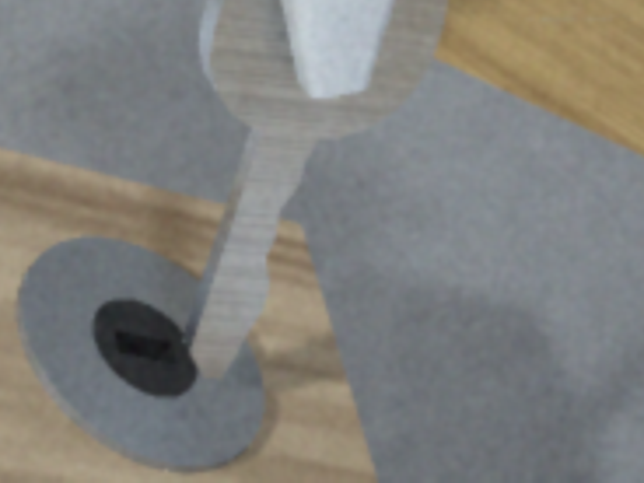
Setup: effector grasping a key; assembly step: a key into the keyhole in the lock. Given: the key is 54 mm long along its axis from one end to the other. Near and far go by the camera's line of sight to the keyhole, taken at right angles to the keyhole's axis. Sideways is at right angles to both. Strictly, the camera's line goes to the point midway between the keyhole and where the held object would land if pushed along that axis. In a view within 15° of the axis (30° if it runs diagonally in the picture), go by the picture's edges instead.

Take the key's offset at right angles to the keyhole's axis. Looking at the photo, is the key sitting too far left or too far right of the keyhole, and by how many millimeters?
Too far right, 6.8 mm
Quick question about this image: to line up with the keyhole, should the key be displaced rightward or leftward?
It should be displaced leftward.
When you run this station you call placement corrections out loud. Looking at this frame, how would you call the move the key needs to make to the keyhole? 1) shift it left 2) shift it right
1
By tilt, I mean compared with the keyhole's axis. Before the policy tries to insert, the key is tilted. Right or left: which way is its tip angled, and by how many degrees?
Right, 19 degrees
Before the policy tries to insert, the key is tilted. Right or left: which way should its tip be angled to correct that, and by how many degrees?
Left, 19 degrees
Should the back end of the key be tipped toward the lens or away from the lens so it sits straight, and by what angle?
Toward the lens, 7°
